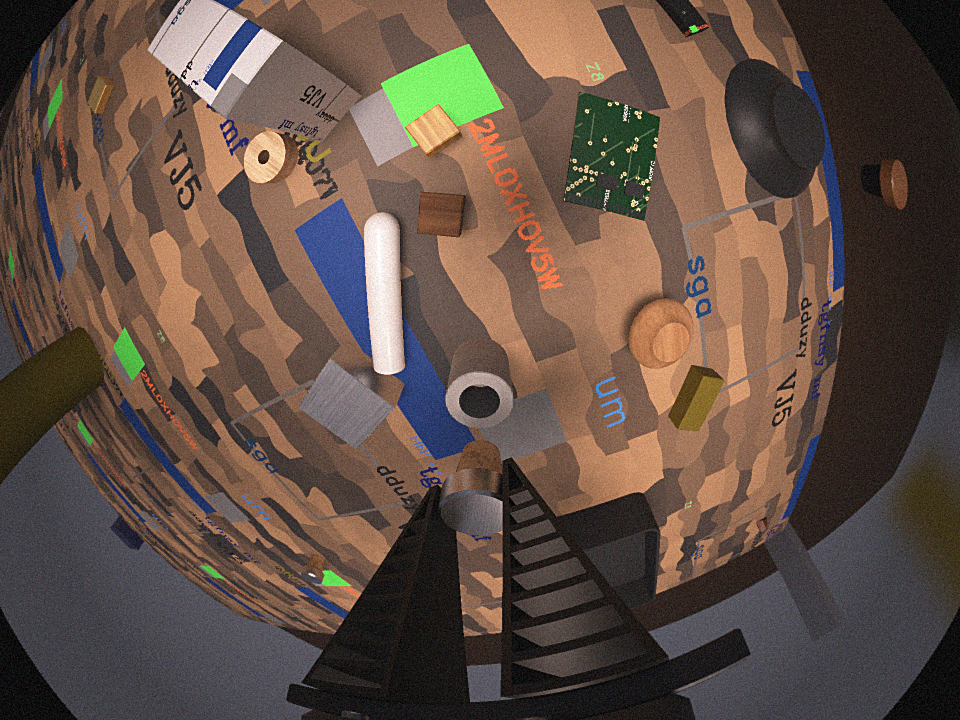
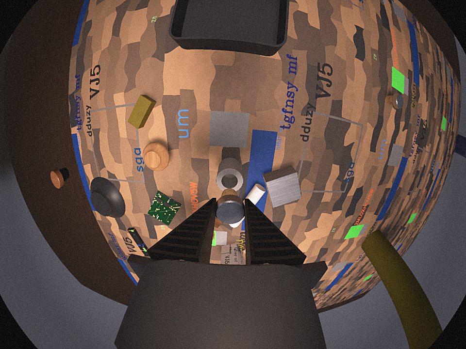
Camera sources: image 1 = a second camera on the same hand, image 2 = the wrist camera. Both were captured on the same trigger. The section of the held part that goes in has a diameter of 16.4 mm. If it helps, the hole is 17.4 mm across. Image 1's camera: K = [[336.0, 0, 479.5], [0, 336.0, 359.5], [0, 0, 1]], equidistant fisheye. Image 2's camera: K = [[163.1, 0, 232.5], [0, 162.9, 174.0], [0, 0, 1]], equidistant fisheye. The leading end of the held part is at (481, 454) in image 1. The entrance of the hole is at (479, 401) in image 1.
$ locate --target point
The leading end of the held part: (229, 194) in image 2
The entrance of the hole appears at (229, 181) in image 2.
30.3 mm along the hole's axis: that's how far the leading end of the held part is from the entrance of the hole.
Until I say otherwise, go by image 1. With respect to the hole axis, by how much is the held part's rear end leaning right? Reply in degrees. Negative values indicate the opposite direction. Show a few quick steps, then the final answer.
Tip at (481, 454)
20 mm back along its center line: (477, 497)
If it were straight, that would be at (480, 497)
The difference has a component of 2.5 px left
At about 3.27 px/mm, that's 2.5 / 3.27 = 0.8 mm
Its rear end leans asin(0.8 / 20) = 2° that way, so its tip points right
Final answer: -2
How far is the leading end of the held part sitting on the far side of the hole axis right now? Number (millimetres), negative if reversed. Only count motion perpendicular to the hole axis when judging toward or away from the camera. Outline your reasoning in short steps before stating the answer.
Image 1: tip at (481, 454), hole at (479, 401)
Image 2: tip at (229, 194), hole at (229, 181)
Let g be the gap along the axis, d the offset away from image 1's camera, and s the offset to the right in image 1
s ≈ 1.0 mm
In image 1 it looks 18.4 mm out along the axis: 0.56 g + 0.83 d - 0.01 s = 18.4
In image 2 it looks 11.8 mm out along the axis: 0.45 g - 0.79 d - 0.41 s = 11.8
Solving: g = 30.2 mm, d = 1.8 mm
Final answer: +1.8
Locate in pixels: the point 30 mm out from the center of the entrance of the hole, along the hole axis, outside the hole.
(478, 449)
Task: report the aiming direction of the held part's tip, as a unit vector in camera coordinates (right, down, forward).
[0.05, -0.46, 0.89]
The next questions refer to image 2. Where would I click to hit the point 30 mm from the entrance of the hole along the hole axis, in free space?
(229, 196)
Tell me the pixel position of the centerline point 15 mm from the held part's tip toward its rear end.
(229, 204)
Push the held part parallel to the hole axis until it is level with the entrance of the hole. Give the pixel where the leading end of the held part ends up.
(229, 179)
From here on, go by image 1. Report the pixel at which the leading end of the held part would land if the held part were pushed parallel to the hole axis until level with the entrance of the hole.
(481, 405)
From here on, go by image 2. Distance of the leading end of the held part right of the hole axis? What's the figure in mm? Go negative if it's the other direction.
-0.1
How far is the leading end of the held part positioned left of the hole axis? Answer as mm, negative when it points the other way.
+0.1
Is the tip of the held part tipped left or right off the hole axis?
left
